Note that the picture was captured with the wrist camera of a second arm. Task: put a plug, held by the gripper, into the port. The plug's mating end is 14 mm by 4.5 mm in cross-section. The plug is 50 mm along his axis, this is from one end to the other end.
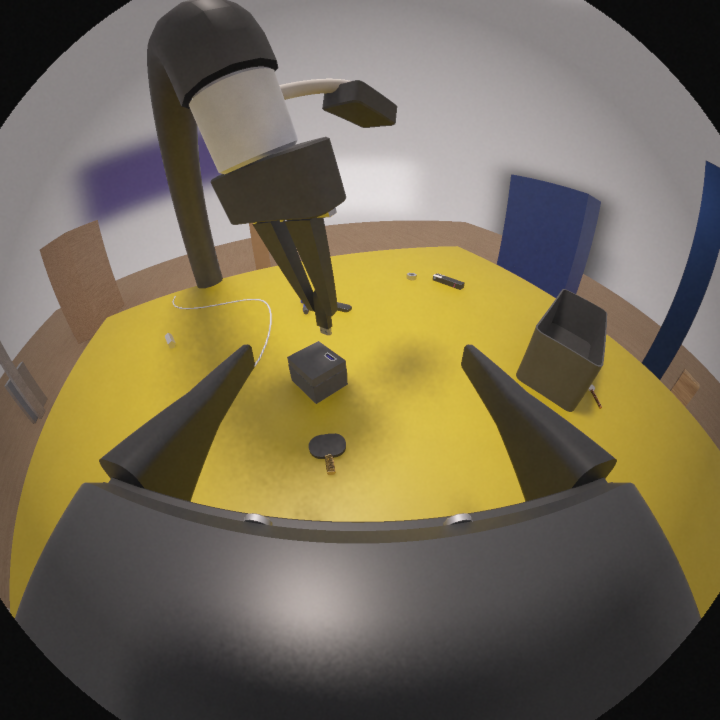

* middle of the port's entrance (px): [329, 357]
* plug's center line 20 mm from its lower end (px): [323, 317]
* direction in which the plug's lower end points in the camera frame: [0.04, 0.76, 0.65]
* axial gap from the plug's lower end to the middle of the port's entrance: 22 mm
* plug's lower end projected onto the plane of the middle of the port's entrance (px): [327, 350]

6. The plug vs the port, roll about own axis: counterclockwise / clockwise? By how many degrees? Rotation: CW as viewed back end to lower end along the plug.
Can't tell exactly from this view: somewhere between 6.0° clockwise and 24.0° counterclockwise. I'd look again from closer, or from another side.

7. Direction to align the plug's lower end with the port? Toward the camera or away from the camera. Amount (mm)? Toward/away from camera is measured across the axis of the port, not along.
13 mm toward

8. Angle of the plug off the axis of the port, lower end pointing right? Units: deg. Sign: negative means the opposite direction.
+1.7
